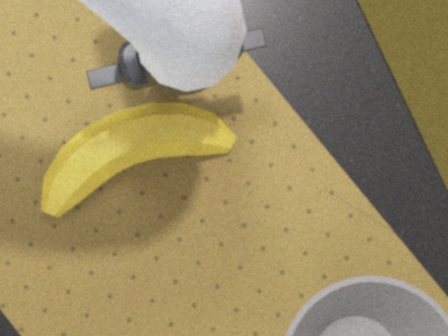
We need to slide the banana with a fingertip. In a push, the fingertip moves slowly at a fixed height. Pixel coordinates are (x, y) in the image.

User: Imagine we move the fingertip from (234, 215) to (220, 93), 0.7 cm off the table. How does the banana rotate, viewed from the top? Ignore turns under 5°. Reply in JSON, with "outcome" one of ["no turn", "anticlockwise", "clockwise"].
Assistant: {"outcome": "anticlockwise"}
